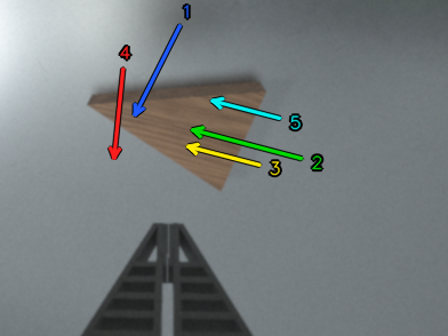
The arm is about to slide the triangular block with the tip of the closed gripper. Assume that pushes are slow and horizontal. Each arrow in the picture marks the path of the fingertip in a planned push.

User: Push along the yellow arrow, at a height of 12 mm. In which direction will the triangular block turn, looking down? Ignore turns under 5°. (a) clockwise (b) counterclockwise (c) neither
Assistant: a
